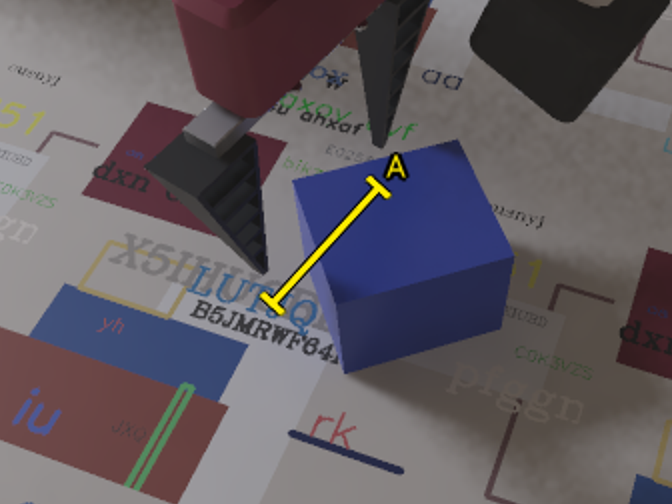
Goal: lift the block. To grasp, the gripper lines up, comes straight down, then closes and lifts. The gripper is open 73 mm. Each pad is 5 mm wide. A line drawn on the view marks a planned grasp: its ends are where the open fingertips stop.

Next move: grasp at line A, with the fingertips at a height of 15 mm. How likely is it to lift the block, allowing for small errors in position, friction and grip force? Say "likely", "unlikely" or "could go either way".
unlikely
